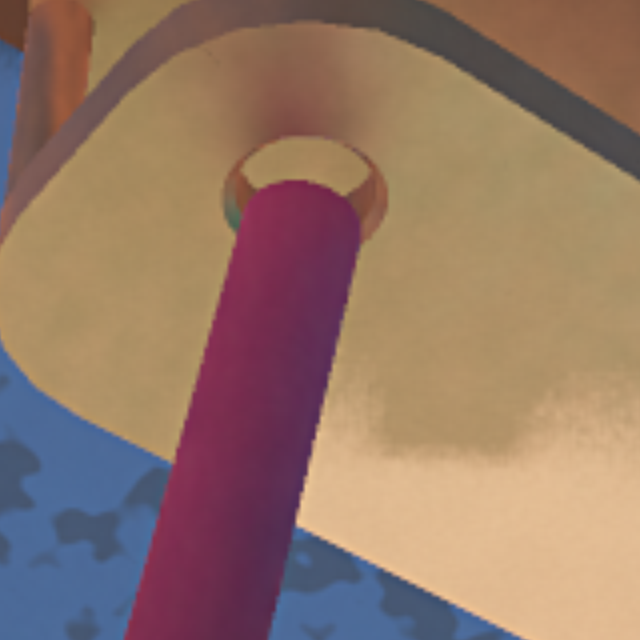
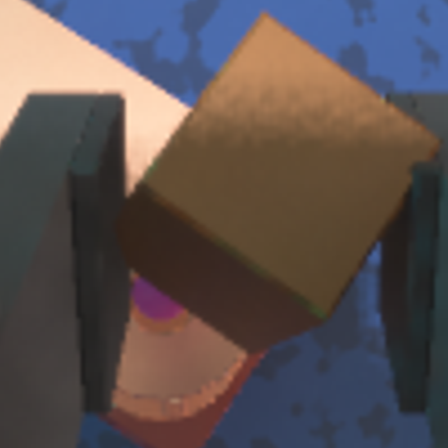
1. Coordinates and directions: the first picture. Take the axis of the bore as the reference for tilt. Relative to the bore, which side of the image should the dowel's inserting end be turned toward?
Left
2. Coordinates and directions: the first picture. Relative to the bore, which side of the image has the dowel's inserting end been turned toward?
Right
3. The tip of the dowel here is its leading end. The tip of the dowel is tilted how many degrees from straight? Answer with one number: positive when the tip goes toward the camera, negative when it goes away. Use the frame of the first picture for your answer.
-3.1°
